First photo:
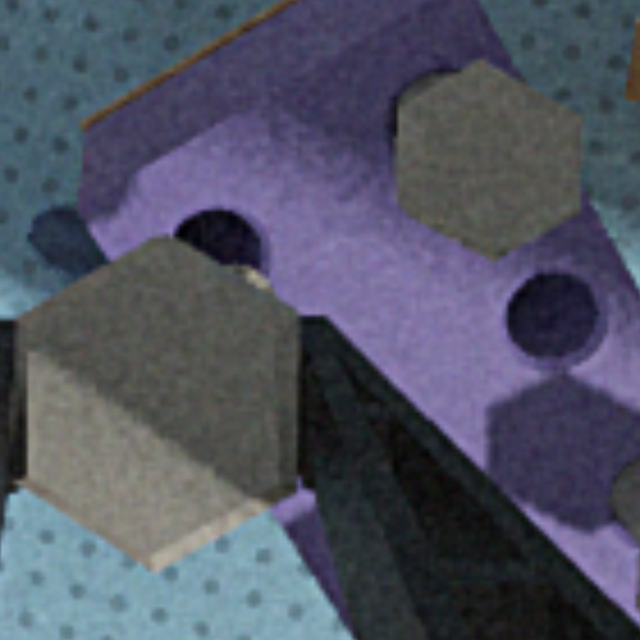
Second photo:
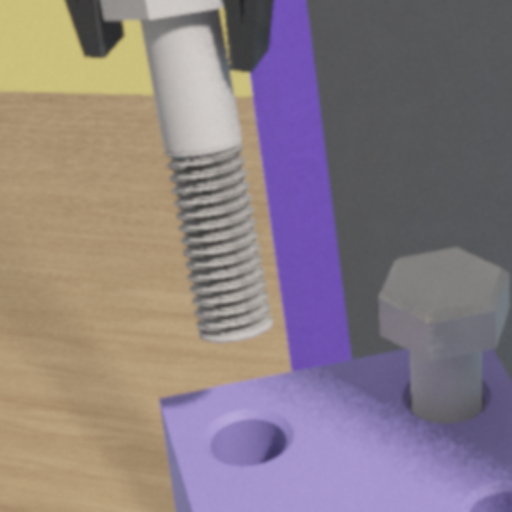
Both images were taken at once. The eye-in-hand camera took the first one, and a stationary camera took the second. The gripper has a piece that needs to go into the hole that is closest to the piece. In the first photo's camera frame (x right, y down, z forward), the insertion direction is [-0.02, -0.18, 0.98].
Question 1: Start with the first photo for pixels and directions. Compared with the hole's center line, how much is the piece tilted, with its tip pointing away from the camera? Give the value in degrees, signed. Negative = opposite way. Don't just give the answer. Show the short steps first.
Tip at [230, 316]
50 mm back along its center line: [199, 350]
If it were straight, that would be at [261, 445]
The difference has a component of 97.8 px nearer to the camera
At about 6.42 px/mm, that's 97.8 / 6.42 = 15.2 mm
Its rear end leans asin(15.2 / 50) = 18° that way, so its tip points further from the camera
So: 18

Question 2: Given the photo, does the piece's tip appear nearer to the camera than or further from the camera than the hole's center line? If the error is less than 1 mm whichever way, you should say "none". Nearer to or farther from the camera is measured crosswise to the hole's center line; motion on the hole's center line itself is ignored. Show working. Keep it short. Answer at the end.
The first photo: tip at [230, 316], hole at [215, 257]
The second photo: tip at [236, 330], hole at [247, 437]
Let g be the gap along the axis, d the offset away from the first photo's camera, and s the offset to the right in the first photo
s ≈ 0.0 mm
In the first photo it looks 11.2 mm out along the axis: 0.33 g + 0.94 d = 11.2
In the second photo it looks 27.4 mm out along the axis: 0.78 g - 0.61 d - 0.1 s = 27.4
Solving: g = 34.9 mm, d = -0.3 mm
So: none

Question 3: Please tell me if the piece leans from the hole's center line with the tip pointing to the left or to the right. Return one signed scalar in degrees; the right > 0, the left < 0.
6

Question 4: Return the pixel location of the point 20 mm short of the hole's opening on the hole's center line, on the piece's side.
[223, 289]

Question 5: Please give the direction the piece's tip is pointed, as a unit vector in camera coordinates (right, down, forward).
[0.16, 0.10, 0.98]

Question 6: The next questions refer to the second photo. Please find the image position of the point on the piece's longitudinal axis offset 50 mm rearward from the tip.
[201, 139]

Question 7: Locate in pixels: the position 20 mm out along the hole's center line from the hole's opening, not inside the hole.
[241, 377]

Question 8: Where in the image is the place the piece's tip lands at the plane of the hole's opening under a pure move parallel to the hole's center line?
[247, 436]

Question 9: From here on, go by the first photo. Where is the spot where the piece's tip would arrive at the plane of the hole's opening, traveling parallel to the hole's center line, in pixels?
[215, 255]
